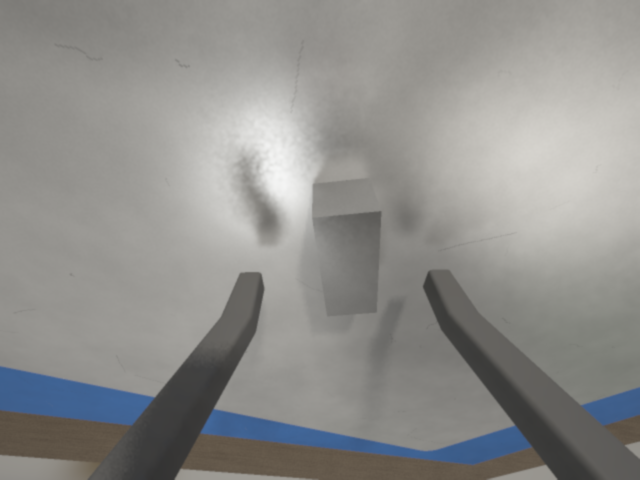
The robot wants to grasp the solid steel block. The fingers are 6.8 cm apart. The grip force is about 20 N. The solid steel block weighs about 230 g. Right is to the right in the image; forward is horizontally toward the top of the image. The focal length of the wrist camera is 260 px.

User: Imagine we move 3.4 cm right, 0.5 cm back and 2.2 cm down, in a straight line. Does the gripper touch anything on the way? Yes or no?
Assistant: Yes

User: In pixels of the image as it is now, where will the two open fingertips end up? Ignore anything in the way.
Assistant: (340, 255) and (476, 253)

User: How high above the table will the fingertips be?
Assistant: -0.1 cm

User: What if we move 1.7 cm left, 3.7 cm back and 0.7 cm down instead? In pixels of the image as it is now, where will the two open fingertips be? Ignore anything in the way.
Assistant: (242, 320) and (371, 318)

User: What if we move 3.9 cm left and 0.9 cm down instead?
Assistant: (177, 267) and (330, 265)

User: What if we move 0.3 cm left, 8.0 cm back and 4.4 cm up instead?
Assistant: (265, 465) and (407, 462)
